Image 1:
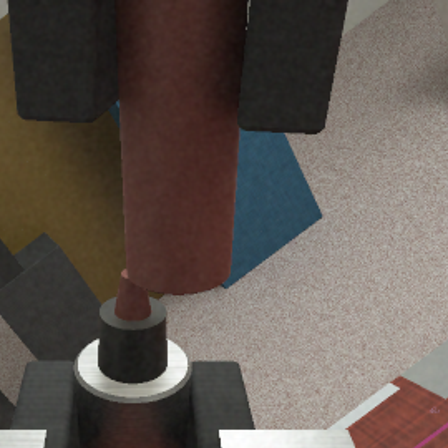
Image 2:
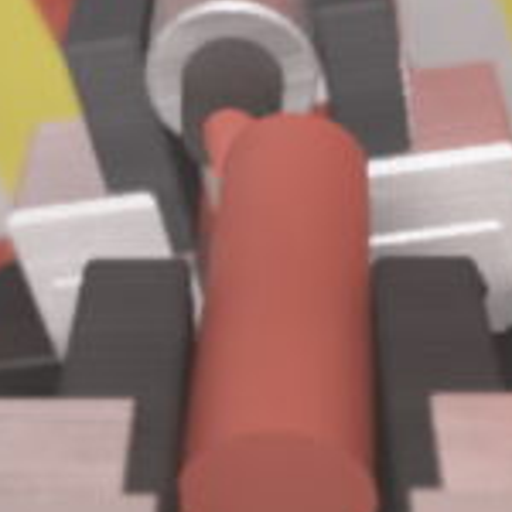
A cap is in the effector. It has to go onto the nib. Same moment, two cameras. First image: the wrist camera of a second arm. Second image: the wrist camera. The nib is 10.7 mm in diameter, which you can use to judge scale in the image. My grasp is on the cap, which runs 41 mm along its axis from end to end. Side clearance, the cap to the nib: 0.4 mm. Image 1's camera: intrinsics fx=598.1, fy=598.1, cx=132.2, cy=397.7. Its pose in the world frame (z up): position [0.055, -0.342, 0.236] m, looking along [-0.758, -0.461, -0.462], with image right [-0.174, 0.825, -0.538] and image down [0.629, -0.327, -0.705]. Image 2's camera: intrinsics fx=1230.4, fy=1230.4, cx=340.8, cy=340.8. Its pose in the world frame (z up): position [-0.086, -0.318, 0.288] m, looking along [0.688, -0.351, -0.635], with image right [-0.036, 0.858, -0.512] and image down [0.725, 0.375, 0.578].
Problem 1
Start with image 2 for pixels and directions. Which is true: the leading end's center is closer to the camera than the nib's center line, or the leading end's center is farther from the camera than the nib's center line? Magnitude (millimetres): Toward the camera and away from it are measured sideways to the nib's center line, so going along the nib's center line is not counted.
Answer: 0.0 mm

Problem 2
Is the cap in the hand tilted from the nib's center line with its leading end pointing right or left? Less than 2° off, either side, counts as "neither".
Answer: right

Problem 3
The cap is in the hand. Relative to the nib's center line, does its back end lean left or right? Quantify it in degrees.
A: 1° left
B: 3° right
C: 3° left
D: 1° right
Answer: C

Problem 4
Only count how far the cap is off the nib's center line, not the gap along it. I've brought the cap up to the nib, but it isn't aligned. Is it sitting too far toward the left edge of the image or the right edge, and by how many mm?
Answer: The right edge, 6.2 mm

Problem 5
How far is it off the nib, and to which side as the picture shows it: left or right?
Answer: 6.2 mm to the right

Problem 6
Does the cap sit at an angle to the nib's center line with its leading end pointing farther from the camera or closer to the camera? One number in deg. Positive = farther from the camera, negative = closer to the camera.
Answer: 3

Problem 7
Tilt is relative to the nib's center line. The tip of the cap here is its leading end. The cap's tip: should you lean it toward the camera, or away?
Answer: toward
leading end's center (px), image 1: (178, 272)
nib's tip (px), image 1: (132, 273)
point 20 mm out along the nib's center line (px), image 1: (133, 117)
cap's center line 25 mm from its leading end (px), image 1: (180, 61)
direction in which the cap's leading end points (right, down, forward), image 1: [0.04, 0.80, 0.59]
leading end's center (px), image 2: (295, 175)
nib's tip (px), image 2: (229, 169)
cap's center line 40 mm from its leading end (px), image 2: (277, 491)
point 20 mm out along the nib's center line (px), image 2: (223, 311)
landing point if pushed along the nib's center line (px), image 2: (295, 170)
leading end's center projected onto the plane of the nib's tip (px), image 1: (178, 277)

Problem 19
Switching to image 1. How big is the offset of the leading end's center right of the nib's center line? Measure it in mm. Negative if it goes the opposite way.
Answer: 6.1

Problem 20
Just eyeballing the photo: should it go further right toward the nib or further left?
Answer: It should go further left.
